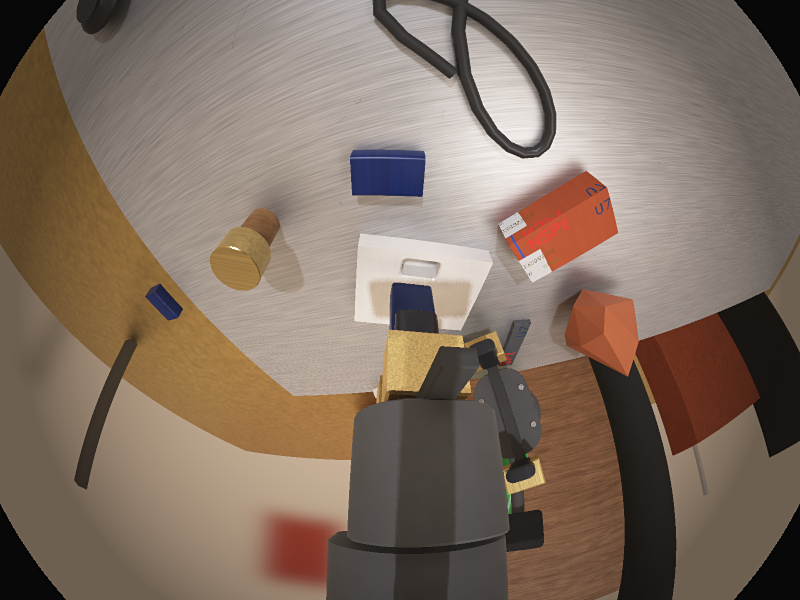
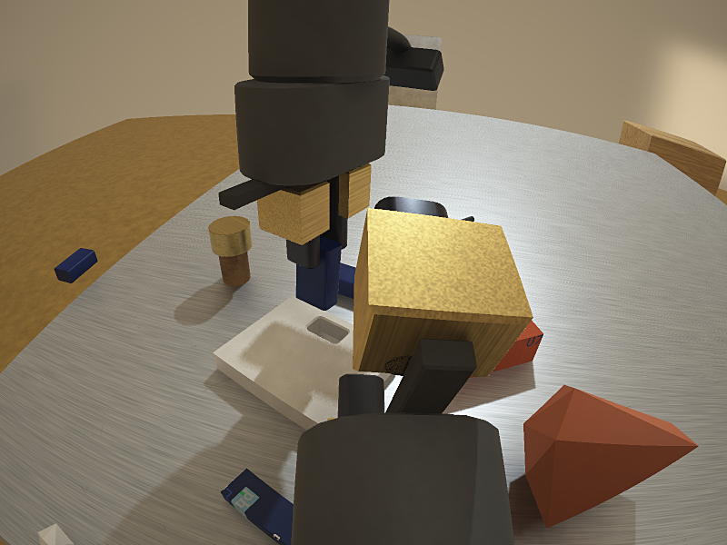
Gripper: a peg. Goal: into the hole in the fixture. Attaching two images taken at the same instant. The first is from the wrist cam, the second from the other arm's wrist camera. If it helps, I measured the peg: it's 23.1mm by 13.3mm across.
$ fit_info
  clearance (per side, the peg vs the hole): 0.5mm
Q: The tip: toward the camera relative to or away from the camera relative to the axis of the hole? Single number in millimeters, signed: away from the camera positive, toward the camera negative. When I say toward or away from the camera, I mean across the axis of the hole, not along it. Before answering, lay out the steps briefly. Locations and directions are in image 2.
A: Image 2: tip at [316, 299], hole at [327, 329]
Image 1: tip at [410, 292], hole at [420, 269]
Let g be the gap along the axis, d the offset away from image 2's camera, and s the offset to the right in image 2
s ≈ -6.0 mm
In image 2 it looks 17.5 mm out along the axis: 0.75 g + 0.66 d + 0.01 s = 17.5
In image 1 it looks 12.9 mm out along the axis: 0.65 g - 0.69 d - 0.32 s = 12.9
Solving: g = 20.5 mm, d = 3.4 mm
Final answer: 3.4
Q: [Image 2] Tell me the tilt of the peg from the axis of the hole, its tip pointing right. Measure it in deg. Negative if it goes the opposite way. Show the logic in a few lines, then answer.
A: Tip at [316, 299]
20 mm back along its center line: [317, 269]
If it were straight, that would be at [315, 270]
The difference has a component of 2.2 px right
At about 1.79 px/mm, that's 2.2 / 1.79 = 1.2 mm
Its tail end leans asin(1.2 / 20) = 3° that way, so its tip points left
Final answer: -3
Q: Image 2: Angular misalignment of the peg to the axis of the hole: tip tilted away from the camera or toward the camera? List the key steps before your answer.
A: Tip at [316, 299]
20 mm back along its center line: [317, 269]
If it were straight, that would be at [315, 270]
The difference has a component of 1.6 px away from the camera
At about 0.97 px/mm, that's 1.6 / 0.97 = 1.6 mm
Its tail end leans asin(1.6 / 20) = 5° that way, so its tip points toward the camera
Final answer: toward
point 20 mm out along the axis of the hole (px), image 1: [422, 292]
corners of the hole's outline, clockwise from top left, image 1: [403, 258], [441, 263], [436, 279], [400, 275]
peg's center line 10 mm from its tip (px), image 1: [411, 304]
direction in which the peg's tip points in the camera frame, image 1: [-0.01, -0.65, 0.76]
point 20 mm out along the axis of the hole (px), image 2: [326, 303]
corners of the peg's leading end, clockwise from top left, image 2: [294, 296], [308, 288], [339, 302], [325, 311]
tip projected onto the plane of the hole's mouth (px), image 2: [317, 326]
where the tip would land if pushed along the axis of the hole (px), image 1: [409, 270]
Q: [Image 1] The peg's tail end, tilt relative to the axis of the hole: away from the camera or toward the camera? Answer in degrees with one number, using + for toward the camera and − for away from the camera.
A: 6
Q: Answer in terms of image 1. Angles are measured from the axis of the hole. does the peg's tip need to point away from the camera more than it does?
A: no
